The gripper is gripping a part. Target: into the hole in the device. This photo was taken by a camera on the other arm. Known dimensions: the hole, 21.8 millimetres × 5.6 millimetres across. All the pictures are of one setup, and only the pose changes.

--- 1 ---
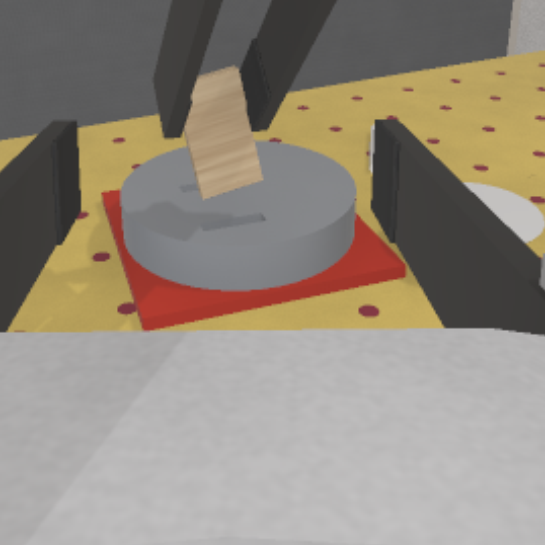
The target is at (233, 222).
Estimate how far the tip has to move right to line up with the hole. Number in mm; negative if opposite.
0.2
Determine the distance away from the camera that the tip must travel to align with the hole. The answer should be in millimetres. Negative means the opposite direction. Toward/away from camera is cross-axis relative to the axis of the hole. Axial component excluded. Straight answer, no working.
0.2
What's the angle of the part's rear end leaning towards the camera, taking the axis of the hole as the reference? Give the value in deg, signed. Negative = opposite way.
-3
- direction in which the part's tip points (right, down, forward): [0.21, 0.93, 0.32]
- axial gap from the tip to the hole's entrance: 12.9 mm

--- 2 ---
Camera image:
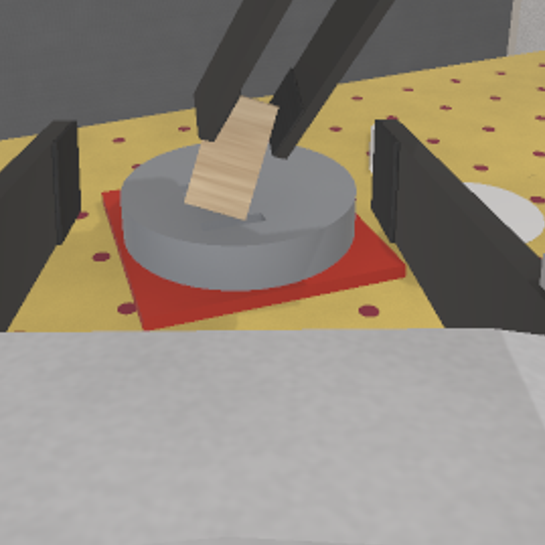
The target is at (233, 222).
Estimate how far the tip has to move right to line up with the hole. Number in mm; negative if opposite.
5.8
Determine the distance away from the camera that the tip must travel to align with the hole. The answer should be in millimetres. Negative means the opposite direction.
1.4
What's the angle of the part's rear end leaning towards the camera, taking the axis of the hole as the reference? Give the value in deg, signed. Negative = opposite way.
-16
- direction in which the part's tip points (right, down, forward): [-0.28, 0.96, 0.09]
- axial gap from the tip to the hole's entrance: 5.3 mm

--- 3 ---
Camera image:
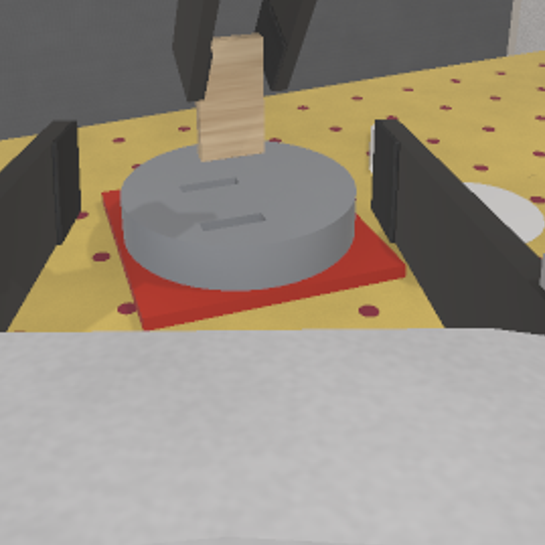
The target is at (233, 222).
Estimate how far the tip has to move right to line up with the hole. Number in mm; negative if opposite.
0.0
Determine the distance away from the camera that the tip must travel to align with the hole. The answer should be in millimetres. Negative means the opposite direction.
0.0
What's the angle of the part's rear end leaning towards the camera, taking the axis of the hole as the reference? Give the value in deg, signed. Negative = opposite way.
0
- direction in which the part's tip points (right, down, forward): [0.01, 0.93, 0.37]
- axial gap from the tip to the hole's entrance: 24.5 mm

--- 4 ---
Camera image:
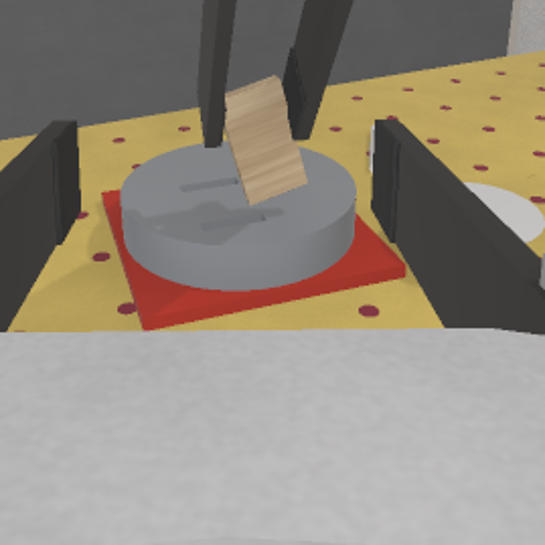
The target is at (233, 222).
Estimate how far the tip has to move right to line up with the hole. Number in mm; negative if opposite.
-14.9
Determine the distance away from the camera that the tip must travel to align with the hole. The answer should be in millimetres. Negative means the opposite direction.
-3.7
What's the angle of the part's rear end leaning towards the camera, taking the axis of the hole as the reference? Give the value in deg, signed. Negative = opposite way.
3
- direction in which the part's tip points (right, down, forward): [0.26, 0.88, 0.41]
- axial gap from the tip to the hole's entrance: 9.1 mm

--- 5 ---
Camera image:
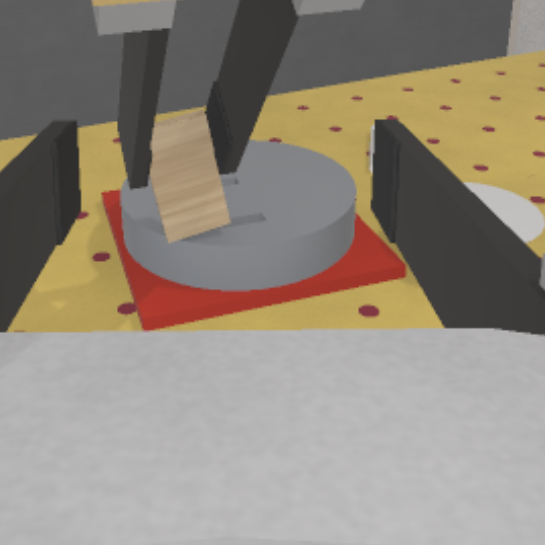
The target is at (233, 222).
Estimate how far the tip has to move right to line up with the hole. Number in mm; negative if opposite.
11.4
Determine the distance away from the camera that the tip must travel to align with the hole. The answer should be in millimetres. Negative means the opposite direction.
8.5
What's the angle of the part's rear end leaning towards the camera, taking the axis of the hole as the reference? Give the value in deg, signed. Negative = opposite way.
0
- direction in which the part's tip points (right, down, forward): [0.19, 0.91, 0.37]
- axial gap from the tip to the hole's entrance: 2.2 mm

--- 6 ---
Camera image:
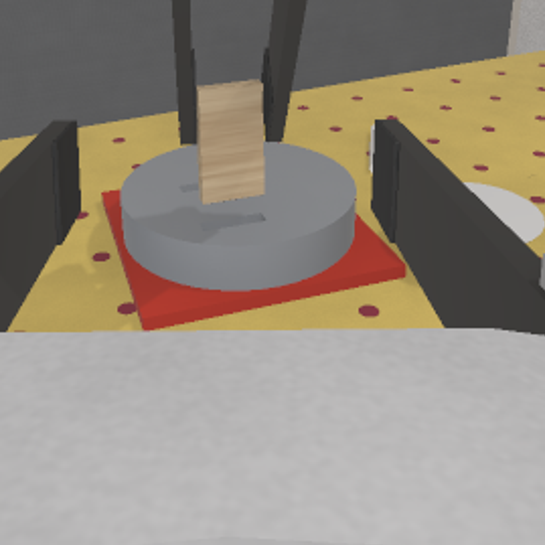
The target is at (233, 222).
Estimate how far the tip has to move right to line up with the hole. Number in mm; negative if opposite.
0.1
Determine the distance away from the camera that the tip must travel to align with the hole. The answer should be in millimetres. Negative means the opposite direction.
0.2
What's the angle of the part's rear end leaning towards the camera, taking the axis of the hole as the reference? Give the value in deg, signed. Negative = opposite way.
0
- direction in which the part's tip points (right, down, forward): [0.02, 0.93, 0.37]
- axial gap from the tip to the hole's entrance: 9.5 mm

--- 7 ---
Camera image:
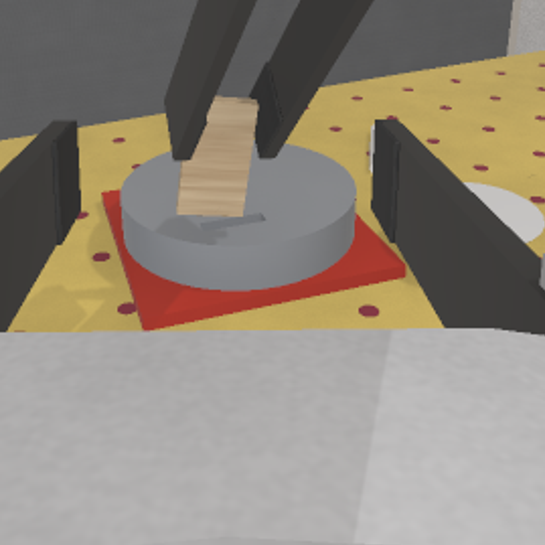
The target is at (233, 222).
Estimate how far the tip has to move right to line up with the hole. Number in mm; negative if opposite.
7.6
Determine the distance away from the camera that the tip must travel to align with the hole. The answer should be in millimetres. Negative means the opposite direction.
9.1
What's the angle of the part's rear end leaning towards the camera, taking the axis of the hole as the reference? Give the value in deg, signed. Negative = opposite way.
1
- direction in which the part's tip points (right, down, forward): [-0.13, 0.92, 0.38]
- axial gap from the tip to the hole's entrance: 8.8 mm
